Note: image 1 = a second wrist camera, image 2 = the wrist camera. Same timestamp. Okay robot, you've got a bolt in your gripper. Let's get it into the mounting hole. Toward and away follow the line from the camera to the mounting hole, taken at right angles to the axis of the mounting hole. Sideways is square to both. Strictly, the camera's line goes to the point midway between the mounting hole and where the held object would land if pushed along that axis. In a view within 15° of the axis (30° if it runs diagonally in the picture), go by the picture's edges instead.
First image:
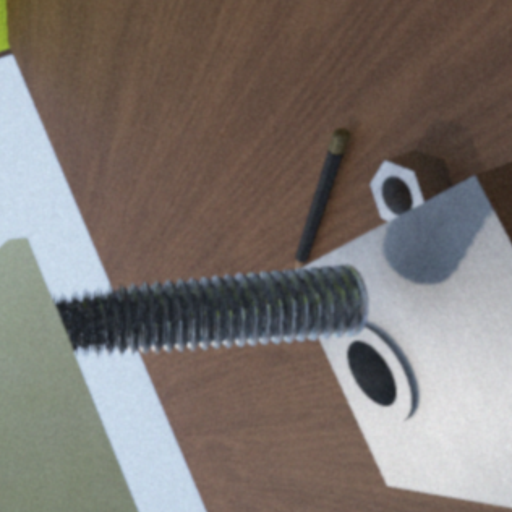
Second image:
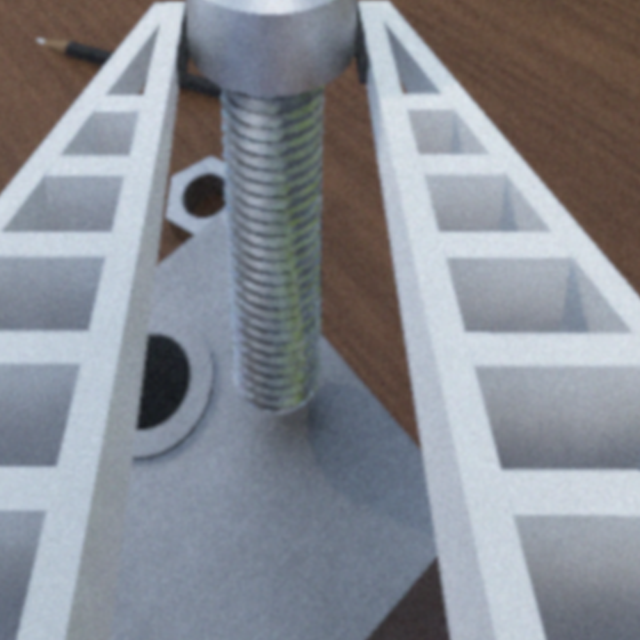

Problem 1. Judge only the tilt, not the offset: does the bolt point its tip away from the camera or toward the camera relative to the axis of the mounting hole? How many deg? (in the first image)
4° toward

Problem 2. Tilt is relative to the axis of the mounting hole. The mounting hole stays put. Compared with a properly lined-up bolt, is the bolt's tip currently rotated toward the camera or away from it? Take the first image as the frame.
The tip is rotated 4° toward the camera.

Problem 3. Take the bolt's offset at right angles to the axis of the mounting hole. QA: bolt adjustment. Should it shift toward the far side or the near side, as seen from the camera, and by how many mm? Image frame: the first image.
Far side, 20.5 mm

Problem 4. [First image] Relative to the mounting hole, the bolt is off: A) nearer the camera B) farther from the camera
A

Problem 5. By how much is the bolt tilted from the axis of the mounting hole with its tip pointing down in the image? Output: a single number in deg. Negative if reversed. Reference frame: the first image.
17

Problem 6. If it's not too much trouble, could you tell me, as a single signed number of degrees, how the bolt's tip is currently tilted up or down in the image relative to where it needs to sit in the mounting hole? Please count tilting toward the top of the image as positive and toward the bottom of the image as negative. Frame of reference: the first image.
-17°

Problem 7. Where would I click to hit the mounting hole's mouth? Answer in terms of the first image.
[370, 373]

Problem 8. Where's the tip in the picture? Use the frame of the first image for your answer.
[351, 299]

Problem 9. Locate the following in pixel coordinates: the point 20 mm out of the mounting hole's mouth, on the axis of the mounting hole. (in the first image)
[296, 403]

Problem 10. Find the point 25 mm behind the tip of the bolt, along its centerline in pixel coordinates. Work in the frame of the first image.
[233, 310]

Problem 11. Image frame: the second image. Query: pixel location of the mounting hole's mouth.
[147, 380]

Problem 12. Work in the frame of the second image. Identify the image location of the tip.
[276, 374]

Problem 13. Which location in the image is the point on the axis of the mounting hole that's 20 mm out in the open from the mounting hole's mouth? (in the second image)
[118, 329]

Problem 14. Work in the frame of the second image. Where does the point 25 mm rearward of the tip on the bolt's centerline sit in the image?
[274, 268]

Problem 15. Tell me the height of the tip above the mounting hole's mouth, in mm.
7.5

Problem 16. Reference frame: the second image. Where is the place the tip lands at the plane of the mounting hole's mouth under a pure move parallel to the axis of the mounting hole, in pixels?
[283, 392]

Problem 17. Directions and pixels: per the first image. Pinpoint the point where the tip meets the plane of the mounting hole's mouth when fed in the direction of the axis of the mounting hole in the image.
[382, 287]

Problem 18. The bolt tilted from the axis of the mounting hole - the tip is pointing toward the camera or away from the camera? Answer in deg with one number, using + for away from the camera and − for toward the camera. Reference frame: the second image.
-8
